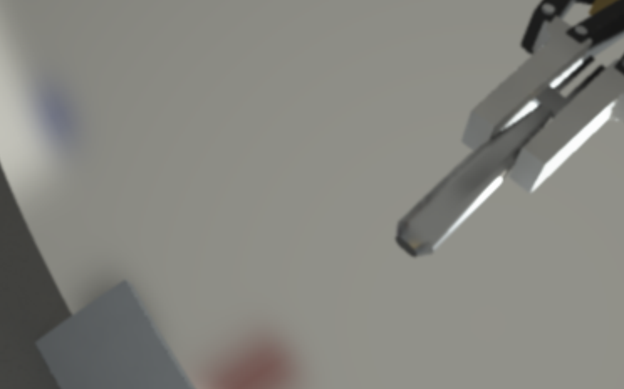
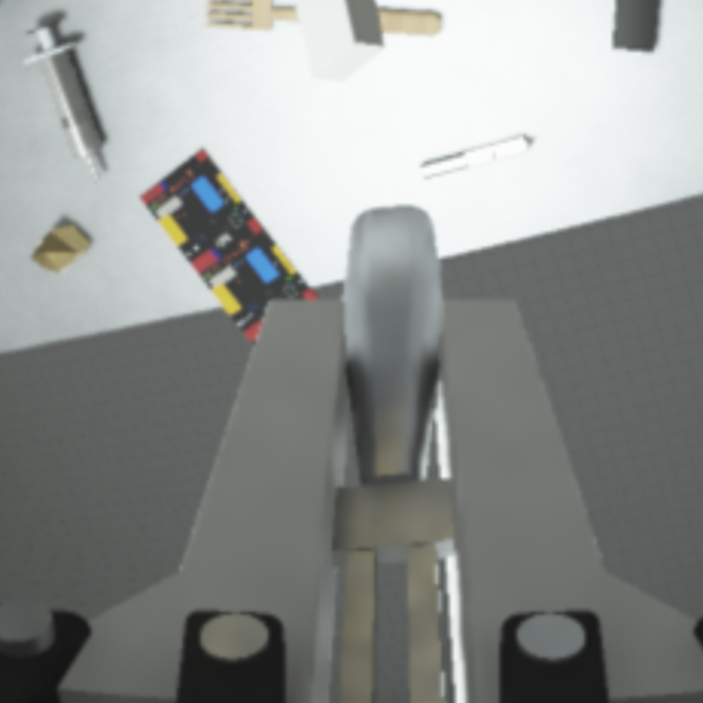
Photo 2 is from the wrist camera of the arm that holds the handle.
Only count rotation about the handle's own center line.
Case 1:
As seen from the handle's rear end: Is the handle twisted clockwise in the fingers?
No

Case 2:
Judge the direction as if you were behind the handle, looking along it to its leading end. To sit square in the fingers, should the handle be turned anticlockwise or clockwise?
Clockwise

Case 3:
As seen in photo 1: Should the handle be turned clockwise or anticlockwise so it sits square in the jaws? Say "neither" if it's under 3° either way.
Anticlockwise
